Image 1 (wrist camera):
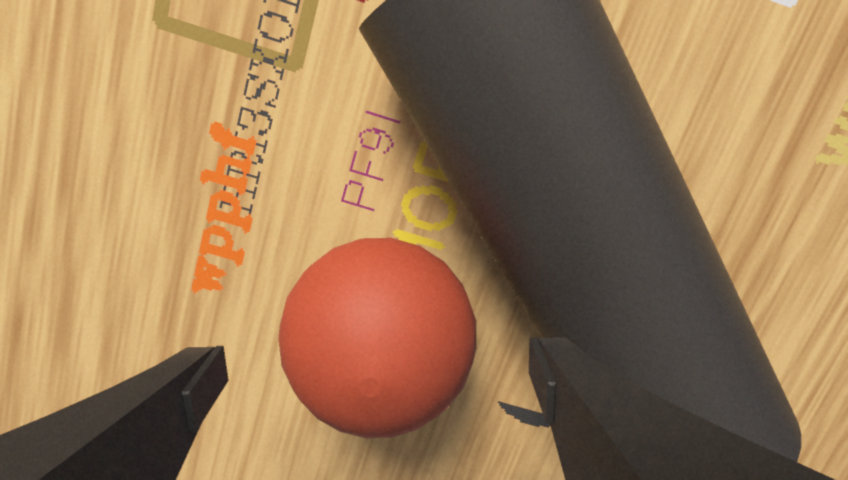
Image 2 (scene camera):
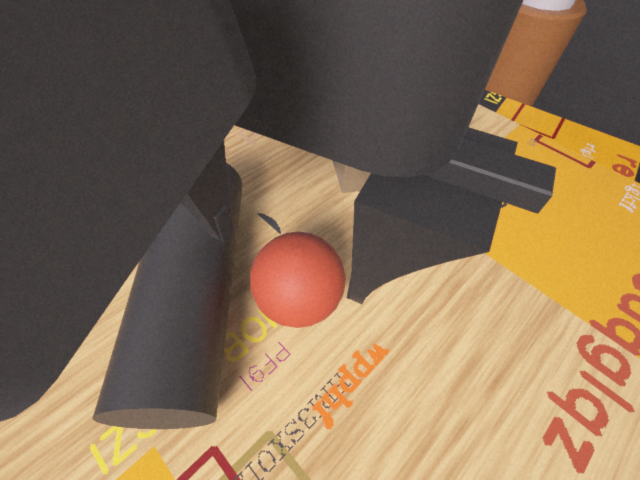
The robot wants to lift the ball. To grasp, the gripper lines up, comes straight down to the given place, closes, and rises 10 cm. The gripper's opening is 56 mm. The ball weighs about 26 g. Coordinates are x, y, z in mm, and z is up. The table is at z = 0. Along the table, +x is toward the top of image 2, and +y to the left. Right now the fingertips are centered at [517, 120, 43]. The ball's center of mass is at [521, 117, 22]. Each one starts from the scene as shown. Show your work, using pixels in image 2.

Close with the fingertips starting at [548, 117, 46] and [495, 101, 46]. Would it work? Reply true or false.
Open fingertips: [297, 200] and [337, 310]
Their height above the table: 46 mm
Way in: clear.
Between the pads: nothing. They close 2 mm short of it.
Answer: false

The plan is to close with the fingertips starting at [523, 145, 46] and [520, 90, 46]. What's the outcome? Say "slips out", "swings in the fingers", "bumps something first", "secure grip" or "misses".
Open fingertips: [225, 245] and [363, 252]
Their height above the table: 46 mm
Way in: clear.
Between the pads: nothing. They close 3 mm short of it.
Answer: misses

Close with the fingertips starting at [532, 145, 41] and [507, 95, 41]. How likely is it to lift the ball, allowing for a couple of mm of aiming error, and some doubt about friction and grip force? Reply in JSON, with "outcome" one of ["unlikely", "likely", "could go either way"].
Open fingertips: [233, 234] and [351, 287]
Their height above the table: 41 mm
Way in: clear.
The fingers overlap it by 3 mm from their tips.
They meet a corner or a slope.
That's too steep for friction to hold.
Answer: {"outcome": "unlikely"}
